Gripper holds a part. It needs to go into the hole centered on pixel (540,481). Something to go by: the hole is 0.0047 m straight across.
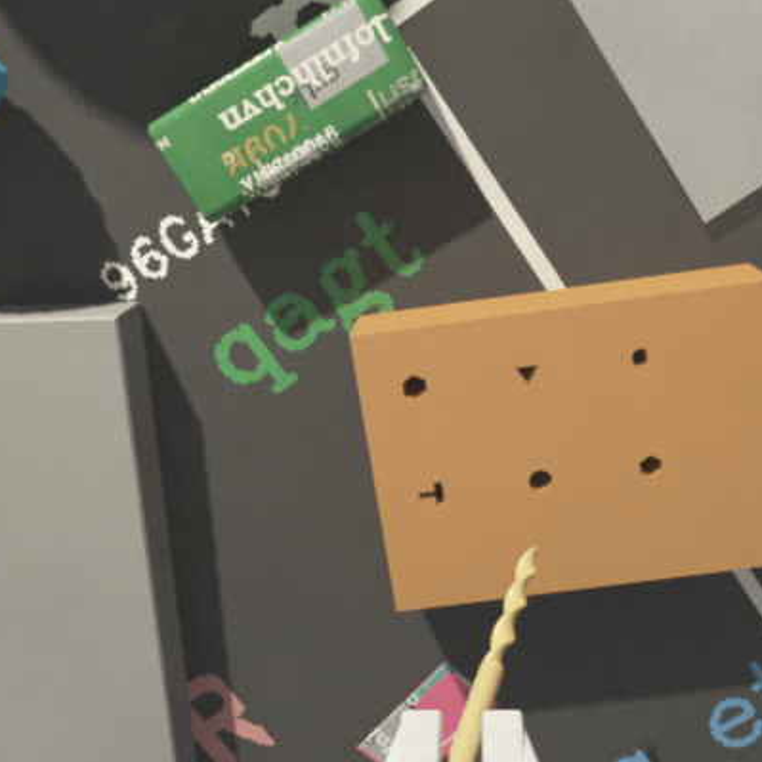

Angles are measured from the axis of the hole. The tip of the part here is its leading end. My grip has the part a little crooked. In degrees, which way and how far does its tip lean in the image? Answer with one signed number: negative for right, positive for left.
-16°

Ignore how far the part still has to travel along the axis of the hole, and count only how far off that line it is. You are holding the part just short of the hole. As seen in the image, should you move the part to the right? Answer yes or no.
Yes

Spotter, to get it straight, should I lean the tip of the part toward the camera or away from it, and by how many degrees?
Away from the camera, 8°

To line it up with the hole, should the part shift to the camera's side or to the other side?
the camera's side

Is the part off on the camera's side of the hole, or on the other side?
the other side

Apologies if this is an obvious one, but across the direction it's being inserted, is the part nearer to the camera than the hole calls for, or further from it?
further
